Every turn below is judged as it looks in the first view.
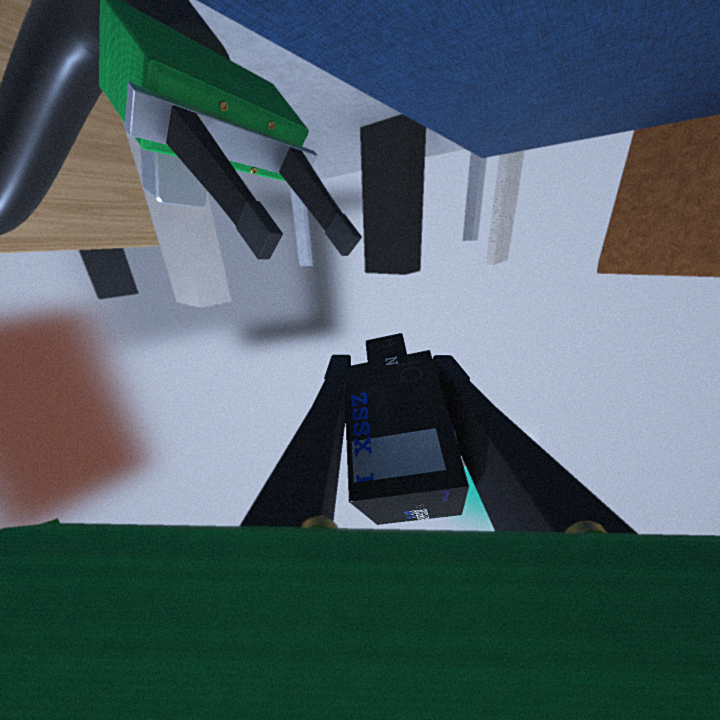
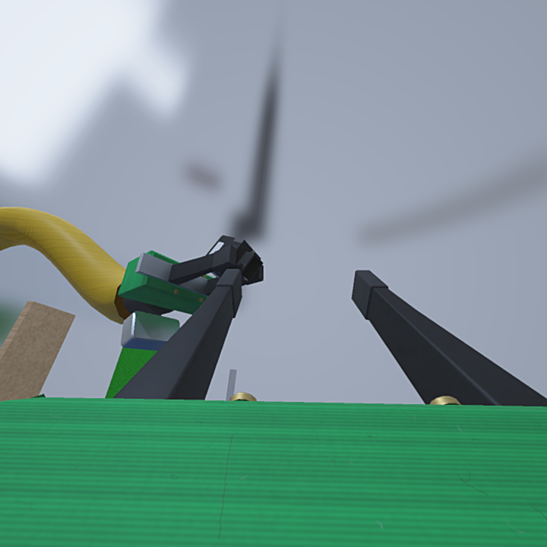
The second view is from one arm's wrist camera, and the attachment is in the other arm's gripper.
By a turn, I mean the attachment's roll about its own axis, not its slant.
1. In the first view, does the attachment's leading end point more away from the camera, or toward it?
away
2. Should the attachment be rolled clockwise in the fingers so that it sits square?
yes
